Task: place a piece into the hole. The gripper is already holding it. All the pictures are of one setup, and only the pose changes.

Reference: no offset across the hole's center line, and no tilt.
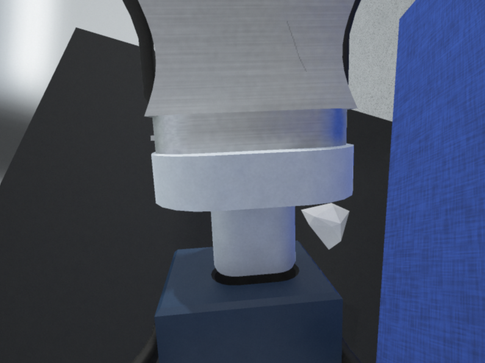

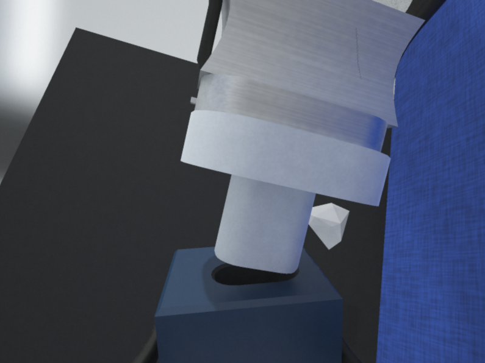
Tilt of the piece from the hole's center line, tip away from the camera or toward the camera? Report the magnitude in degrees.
8° toward

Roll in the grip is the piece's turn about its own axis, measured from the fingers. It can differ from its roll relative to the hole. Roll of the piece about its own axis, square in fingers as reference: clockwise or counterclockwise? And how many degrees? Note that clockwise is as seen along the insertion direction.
0°

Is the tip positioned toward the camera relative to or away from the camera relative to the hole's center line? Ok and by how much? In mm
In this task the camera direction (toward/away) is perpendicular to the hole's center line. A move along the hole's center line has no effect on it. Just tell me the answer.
5.7 mm toward
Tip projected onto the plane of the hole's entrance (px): (256, 279)

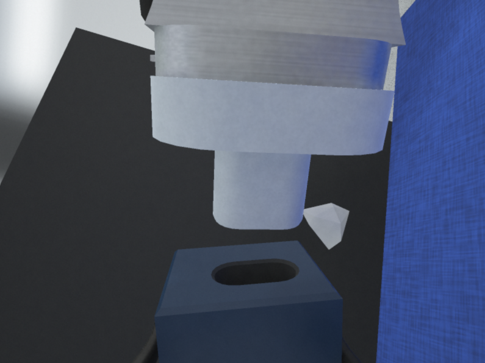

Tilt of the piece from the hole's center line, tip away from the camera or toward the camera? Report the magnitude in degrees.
8° away

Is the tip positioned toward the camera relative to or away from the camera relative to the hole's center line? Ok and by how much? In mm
6.2 mm toward
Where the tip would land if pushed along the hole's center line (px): (259, 279)

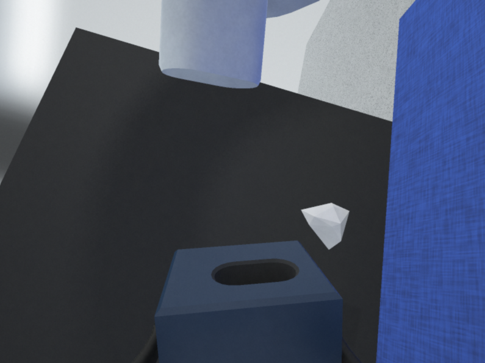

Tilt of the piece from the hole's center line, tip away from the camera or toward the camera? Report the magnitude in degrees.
2° toward

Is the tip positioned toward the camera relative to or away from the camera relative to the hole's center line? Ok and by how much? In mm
13.5 mm toward
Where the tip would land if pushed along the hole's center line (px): (224, 294)

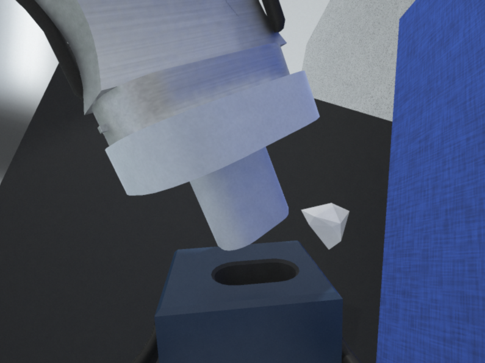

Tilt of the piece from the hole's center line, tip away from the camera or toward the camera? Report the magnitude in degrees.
3° away

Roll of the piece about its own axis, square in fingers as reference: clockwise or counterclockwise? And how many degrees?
24° counterclockwise

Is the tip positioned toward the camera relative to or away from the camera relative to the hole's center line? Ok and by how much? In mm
2.6 mm toward
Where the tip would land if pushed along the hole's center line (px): (257, 274)

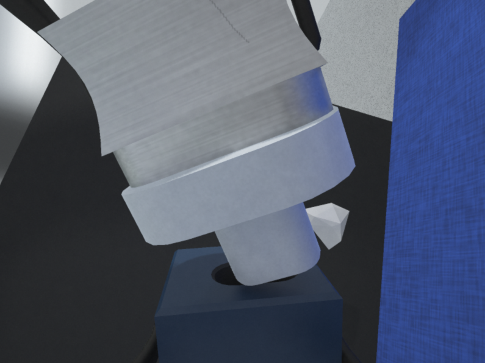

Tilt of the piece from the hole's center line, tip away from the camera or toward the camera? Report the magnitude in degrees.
5° away

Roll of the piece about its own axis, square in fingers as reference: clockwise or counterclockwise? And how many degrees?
0°

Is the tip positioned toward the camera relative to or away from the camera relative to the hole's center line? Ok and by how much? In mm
8.4 mm toward
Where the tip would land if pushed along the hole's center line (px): (278, 283)

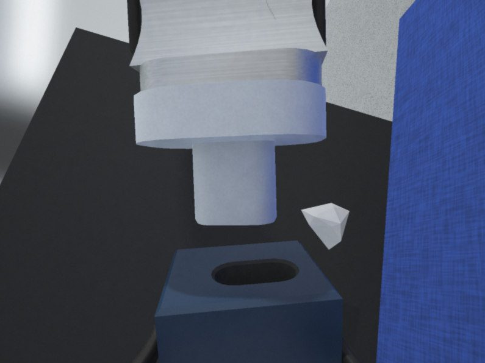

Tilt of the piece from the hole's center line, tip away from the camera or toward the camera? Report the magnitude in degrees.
7° toward

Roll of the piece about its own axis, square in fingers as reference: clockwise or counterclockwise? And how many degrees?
12° clockwise

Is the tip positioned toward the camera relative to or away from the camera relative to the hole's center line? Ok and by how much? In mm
2.3 mm away
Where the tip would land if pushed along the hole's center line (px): (238, 268)

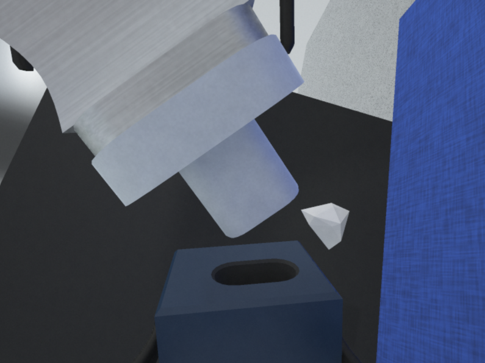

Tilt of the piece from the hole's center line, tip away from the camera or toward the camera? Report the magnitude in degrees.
4° away

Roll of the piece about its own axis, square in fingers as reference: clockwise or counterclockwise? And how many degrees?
12° counterclockwise

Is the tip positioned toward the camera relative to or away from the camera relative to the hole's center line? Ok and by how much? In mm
4.1 mm toward
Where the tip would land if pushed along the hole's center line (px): (265, 276)
